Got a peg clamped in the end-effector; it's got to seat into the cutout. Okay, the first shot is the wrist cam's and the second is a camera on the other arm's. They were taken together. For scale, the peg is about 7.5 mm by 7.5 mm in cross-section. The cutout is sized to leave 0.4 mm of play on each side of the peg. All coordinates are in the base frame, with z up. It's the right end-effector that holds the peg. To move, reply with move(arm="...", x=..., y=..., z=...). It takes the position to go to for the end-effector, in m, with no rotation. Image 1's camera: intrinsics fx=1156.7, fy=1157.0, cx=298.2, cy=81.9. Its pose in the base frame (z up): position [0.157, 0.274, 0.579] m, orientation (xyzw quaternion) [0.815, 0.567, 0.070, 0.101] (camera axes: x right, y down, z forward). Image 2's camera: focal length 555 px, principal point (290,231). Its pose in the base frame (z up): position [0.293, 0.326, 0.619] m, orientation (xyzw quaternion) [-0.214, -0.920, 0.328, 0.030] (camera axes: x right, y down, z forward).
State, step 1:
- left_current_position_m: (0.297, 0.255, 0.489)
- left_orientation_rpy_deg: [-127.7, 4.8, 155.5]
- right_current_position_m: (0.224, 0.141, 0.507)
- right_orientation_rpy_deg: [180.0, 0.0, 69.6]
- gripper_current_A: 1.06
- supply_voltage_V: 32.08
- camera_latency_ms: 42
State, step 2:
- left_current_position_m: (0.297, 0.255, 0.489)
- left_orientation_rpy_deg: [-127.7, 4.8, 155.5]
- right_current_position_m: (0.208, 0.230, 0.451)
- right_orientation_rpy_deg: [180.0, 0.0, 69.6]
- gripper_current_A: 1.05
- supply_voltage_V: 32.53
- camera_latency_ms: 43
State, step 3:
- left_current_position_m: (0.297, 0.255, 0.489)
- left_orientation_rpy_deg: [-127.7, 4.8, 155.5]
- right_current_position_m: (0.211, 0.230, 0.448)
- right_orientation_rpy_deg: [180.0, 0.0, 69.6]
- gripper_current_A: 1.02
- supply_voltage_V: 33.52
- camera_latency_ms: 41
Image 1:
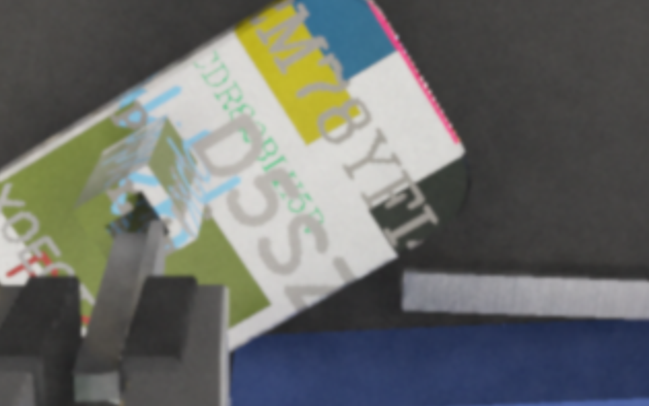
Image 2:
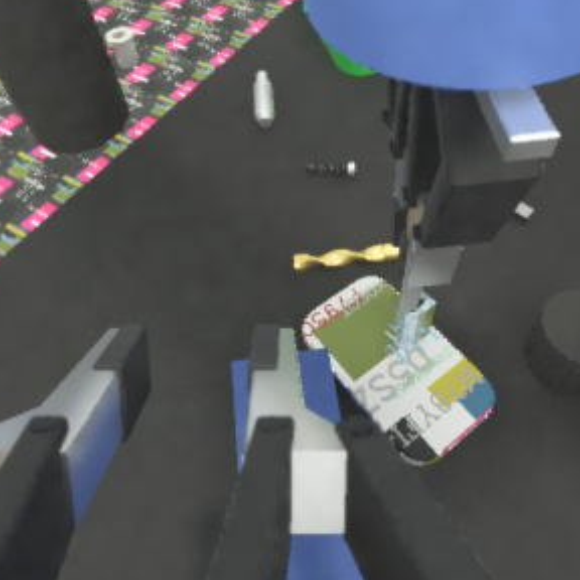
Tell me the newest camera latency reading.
41 ms

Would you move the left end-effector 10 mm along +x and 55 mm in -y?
move(arm="left", x=0.307, y=0.200, z=0.489)

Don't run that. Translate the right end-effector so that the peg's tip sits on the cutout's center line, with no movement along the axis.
move(arm="right", x=0.208, y=0.230, z=0.448)
